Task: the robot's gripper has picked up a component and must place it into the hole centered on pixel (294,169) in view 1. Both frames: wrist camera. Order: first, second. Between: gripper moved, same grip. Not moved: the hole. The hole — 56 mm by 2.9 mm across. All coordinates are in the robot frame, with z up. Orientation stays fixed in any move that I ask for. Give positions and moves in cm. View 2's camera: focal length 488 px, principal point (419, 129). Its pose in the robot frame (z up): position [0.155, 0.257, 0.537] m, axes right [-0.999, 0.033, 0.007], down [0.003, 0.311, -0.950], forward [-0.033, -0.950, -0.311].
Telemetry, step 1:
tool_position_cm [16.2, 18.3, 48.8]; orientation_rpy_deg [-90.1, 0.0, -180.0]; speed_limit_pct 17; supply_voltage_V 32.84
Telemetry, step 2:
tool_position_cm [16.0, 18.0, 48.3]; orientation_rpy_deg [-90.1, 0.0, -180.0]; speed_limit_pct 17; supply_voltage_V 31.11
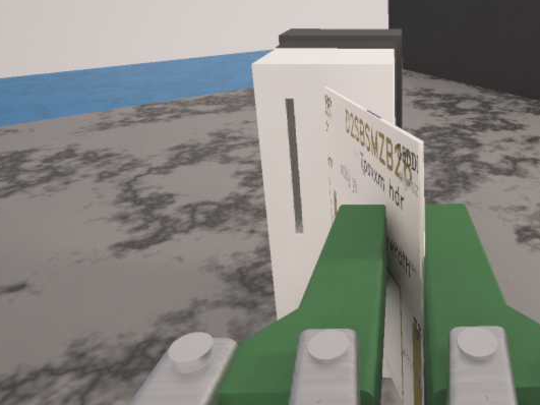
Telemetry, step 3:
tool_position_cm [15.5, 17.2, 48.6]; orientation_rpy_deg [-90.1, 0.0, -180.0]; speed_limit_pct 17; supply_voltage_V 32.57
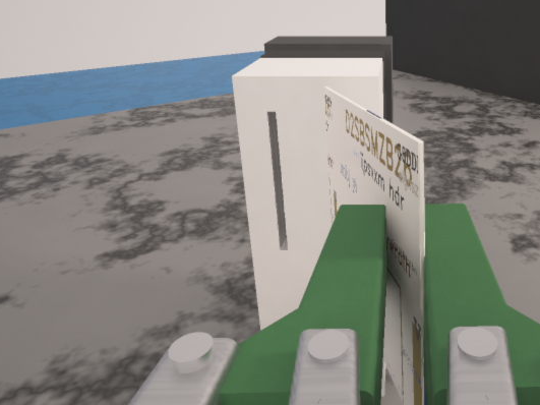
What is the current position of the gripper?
[15.5, 17.2, 48.6]
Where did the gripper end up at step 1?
[16.2, 18.3, 48.8]
